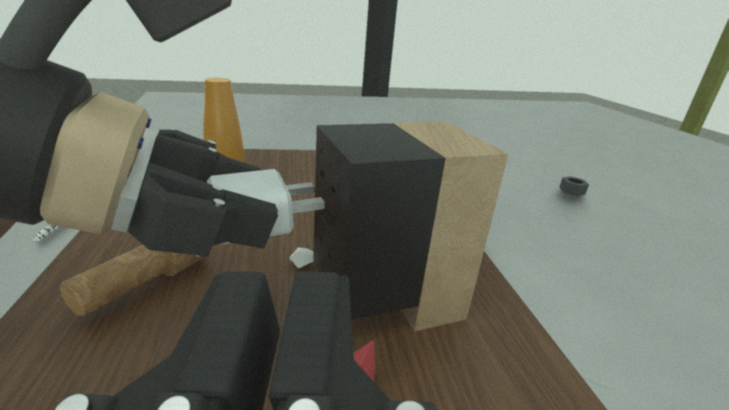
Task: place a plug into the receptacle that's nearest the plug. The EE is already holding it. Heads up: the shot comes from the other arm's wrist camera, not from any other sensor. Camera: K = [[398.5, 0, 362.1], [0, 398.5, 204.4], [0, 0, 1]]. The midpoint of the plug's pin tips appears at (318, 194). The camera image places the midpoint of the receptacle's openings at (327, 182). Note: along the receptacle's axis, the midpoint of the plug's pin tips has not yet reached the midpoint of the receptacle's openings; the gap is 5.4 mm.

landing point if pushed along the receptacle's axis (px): (327, 193)
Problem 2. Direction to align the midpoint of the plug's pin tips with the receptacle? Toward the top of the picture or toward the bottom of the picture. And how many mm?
6.2 mm up
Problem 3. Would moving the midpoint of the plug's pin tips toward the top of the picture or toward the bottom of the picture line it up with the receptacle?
up
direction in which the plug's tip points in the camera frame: [0.94, -0.14, 0.32]
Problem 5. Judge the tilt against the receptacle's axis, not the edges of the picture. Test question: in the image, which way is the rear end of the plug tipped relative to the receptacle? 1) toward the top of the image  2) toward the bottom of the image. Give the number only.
2
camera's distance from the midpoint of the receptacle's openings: 22.4 cm
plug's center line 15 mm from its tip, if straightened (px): (291, 197)
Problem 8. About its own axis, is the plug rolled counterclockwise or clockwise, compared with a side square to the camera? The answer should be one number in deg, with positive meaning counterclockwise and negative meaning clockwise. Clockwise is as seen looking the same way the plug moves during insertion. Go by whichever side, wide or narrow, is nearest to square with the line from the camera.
-25
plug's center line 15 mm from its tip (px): (291, 198)
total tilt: 3 degrees
